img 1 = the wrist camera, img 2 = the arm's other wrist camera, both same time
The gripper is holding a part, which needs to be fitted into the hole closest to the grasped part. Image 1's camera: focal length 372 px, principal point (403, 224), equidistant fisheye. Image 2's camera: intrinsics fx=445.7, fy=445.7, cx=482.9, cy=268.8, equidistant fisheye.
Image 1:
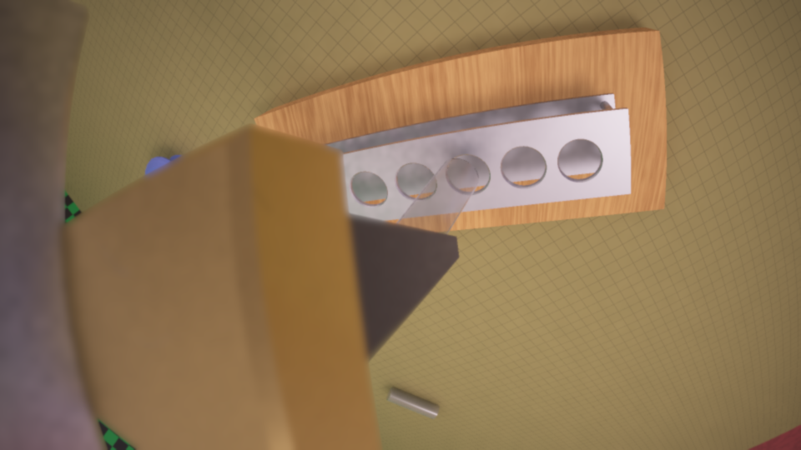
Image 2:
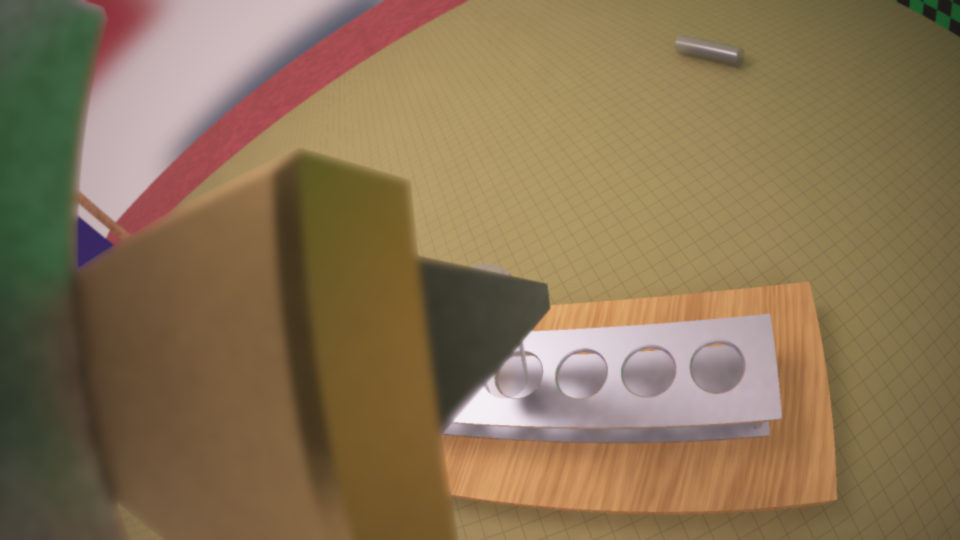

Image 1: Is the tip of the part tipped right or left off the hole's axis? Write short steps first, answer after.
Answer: Tip at (460, 174)
30 mm back along its center line: (431, 215)
If it were straight, that would be at (448, 209)
The difference has a component of 14.7 px left
At about 2.62 px/mm, that's 14.7 / 2.62 = 5.6 mm
Its back end leans asin(5.6 / 30) = 11° that way, so its tip points right
So: right
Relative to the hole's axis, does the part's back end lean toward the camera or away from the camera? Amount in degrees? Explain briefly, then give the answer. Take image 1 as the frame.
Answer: Tip at (460, 174)
30 mm back along its center line: (431, 215)
If it were straight, that would be at (448, 209)
The difference has a component of 12.9 px away from the camera
At about 2.18 px/mm, that's 12.9 / 2.18 = 5.9 mm
Its back end leans asin(5.9 / 30) = 11° that way, so its tip points toward the camera
So: away, 11 degrees
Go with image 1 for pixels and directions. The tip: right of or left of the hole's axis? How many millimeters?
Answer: left, 3.3 mm
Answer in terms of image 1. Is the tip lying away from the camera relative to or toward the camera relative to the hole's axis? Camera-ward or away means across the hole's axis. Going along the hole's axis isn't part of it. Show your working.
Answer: Image 1: tip at (460, 174), hole at (467, 175)
Image 2: tip at (505, 378), hole at (518, 374)
Let g be the gap along the axis, d the offset away from image 1's camera, and s the offset to the right in image 1
s ≈ -3.3 mm
In image 1 it looks 0.6 mm out along the axis: 0.45 g + 0.89 d + 0.02 s = 0.6
In image 2 it looks -4.7 mm across the axis (right is positive): 0.97 d - 0.24 s = -4.7
Solving: g = 12.7 mm, d = -5.7 mm
So: toward
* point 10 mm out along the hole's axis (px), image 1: (465, 184)
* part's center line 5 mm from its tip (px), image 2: (504, 373)
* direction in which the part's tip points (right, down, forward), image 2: [0.15, 0.62, 0.77]
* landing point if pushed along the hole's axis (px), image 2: (516, 388)
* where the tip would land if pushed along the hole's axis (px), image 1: (464, 163)
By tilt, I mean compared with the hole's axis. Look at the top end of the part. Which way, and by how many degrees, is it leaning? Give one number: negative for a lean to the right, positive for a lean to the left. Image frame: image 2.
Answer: -16°
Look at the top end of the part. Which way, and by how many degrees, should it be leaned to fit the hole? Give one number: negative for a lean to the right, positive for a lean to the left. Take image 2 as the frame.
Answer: +16°
